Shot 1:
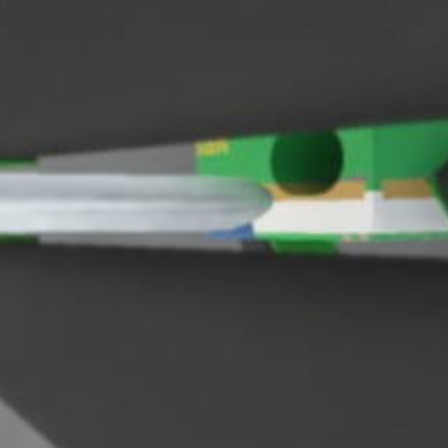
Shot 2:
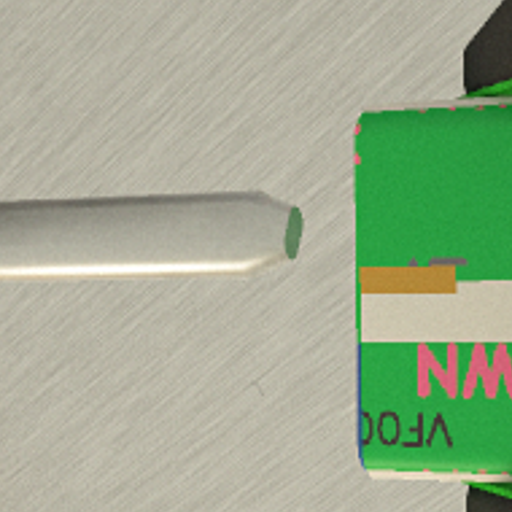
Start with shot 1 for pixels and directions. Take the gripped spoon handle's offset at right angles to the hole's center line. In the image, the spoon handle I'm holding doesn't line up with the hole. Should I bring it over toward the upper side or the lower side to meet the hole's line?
upper
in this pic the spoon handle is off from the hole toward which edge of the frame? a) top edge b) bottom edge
b
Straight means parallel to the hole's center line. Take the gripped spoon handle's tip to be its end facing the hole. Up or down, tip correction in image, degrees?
Up 2°
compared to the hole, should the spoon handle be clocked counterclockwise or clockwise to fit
clockwise
